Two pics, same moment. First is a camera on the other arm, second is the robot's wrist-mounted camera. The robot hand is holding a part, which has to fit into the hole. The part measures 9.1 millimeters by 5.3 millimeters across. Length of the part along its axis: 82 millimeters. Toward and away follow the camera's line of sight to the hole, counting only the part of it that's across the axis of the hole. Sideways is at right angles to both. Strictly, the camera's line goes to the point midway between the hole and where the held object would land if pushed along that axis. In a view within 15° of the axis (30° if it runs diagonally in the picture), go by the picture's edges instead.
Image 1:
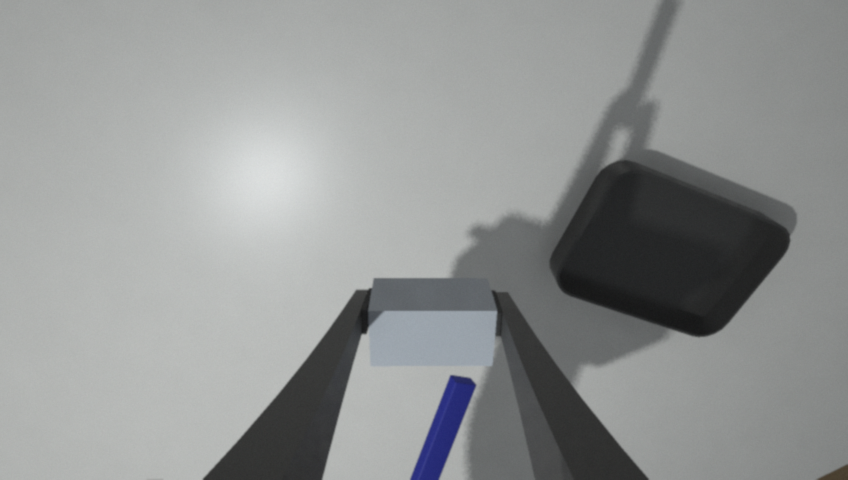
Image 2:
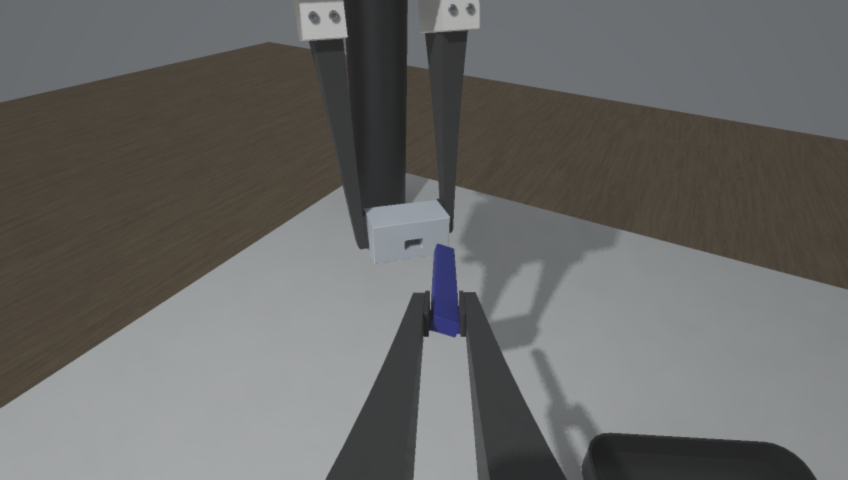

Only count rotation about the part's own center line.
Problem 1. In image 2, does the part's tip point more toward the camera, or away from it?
away

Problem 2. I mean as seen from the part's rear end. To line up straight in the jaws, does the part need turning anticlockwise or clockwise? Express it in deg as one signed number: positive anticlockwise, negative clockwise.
19

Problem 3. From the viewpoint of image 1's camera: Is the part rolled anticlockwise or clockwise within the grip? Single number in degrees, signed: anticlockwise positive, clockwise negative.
19
